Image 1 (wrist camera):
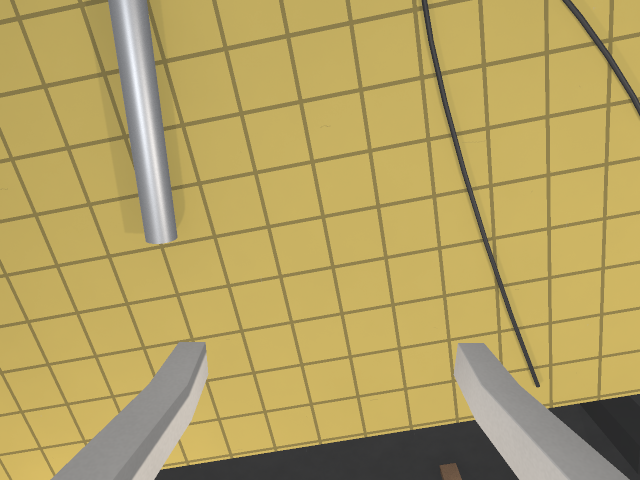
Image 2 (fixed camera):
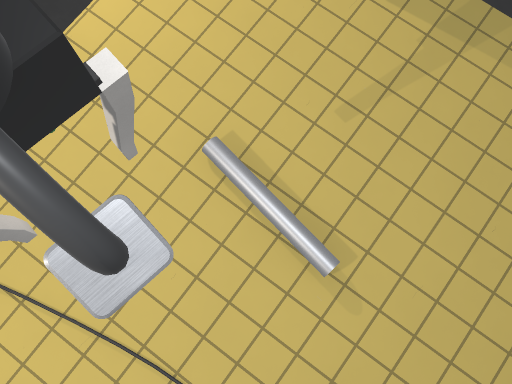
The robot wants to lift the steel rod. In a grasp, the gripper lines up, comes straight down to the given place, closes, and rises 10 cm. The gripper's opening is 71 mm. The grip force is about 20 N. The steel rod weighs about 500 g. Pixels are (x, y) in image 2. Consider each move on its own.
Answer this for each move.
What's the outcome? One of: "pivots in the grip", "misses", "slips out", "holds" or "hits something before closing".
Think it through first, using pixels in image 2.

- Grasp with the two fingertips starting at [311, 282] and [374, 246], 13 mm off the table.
Way in: clear.
The fingers overlap it by 9 mm from their tips.
They meet a corner or a slope.
That's too steep for friction to hold.
Answer: slips out

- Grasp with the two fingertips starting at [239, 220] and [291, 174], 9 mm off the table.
Way in: clear.
The fingers overlap it by 13 mm from their tips.
Width at the pads: 21 mm
Once gripped, the pads press on it head-on.
Weight: about 500 g
Center of mass: [269, 204], 8 mm horizontally from the middle of where it's gripped
The pads can hold that.
Answer: holds

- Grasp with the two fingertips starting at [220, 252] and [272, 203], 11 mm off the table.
Way in: a finger hits the steel rod at [268, 197].
Answer: hits something before closing
